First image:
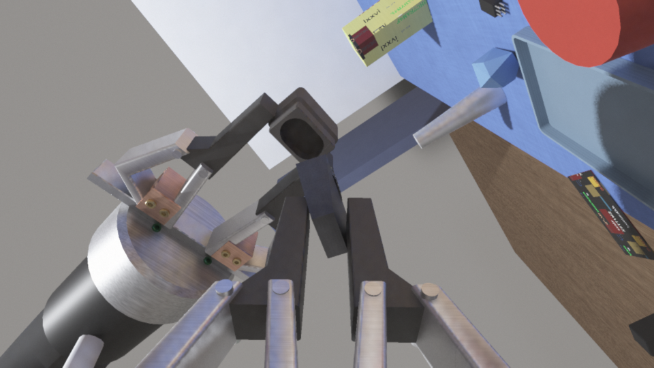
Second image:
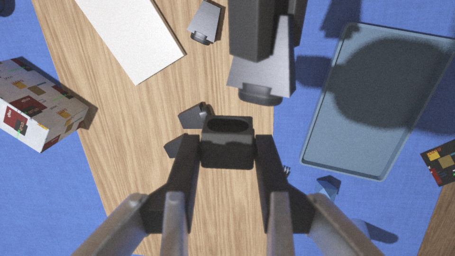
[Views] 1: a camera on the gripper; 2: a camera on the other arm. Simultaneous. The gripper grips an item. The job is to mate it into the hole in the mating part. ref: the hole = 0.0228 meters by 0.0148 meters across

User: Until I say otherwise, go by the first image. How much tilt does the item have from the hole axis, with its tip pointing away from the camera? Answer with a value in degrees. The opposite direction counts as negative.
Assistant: 4.1
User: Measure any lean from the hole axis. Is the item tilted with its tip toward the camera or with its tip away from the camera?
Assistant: It's tilted 4.1° with its tip away from the camera.
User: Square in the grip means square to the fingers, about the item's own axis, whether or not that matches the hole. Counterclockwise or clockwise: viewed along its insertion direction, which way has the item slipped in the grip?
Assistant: It has slipped counterclockwise in the grip.
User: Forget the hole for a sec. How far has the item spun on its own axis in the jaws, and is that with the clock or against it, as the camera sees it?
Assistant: 18.0 degrees against the clock
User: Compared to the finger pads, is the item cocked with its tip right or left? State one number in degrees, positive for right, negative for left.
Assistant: -6.5
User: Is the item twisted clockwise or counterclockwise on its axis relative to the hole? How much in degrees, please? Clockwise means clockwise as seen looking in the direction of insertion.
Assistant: 22.9 deg clockwise
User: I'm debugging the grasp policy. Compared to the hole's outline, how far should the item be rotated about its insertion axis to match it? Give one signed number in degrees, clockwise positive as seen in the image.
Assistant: -22.9°
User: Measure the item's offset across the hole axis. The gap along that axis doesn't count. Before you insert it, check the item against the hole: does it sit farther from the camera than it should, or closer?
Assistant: Farther
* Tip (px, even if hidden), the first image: (321, 182)
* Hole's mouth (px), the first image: (302, 139)
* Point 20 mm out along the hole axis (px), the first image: (298, 161)
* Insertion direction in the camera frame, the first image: [0.01, -0.55, 0.84]
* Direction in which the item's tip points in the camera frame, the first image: [-0.10, -0.49, 0.86]
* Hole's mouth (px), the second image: (228, 124)
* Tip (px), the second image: (259, 99)
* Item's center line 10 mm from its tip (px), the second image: (261, 79)
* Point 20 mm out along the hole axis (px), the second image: (228, 90)
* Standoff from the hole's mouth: 16.3 mm
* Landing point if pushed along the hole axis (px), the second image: (257, 126)
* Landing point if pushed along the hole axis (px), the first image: (321, 164)
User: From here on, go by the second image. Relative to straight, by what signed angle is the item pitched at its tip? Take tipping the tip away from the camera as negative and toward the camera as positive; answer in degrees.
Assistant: +7.2°
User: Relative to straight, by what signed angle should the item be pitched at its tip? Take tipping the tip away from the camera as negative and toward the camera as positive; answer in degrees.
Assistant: -7.2°
